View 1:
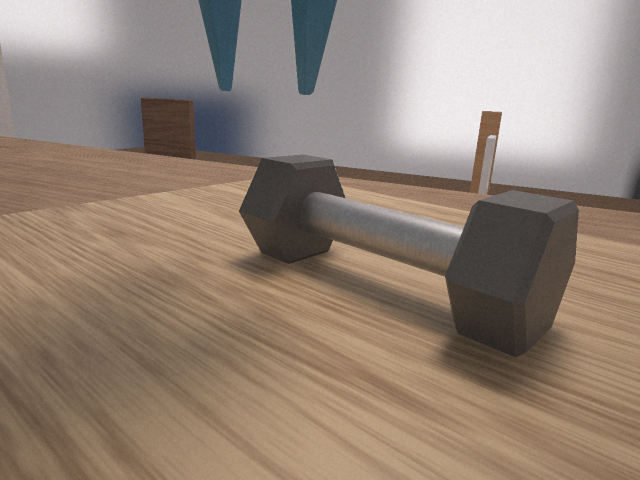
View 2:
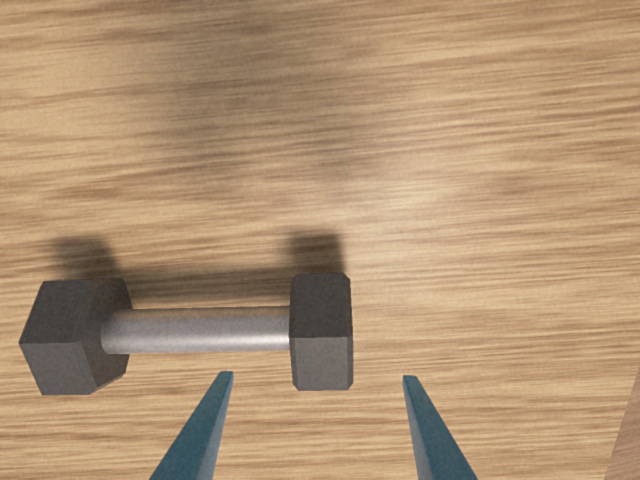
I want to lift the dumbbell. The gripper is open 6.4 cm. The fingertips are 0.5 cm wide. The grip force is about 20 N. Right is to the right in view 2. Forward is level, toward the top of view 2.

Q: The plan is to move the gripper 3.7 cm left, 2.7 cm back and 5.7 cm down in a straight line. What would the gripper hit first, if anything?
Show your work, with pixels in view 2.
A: Path of the gripper's tip: (318, 376) to (250, 335)
Height above the table: 9.3 cm to 3.6 cm
After 4.6 cm, a finger hits the dumbbell at (338, 352).
Answer: The dumbbell
